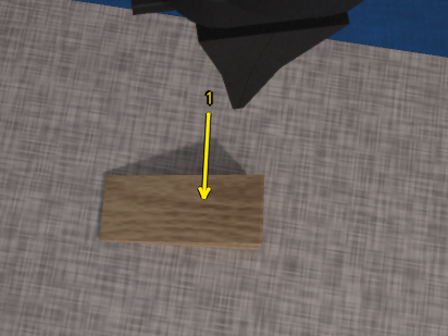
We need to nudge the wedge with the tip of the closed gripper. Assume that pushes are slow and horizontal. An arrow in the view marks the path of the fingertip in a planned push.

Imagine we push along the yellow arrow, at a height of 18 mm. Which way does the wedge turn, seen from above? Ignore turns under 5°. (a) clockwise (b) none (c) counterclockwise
b
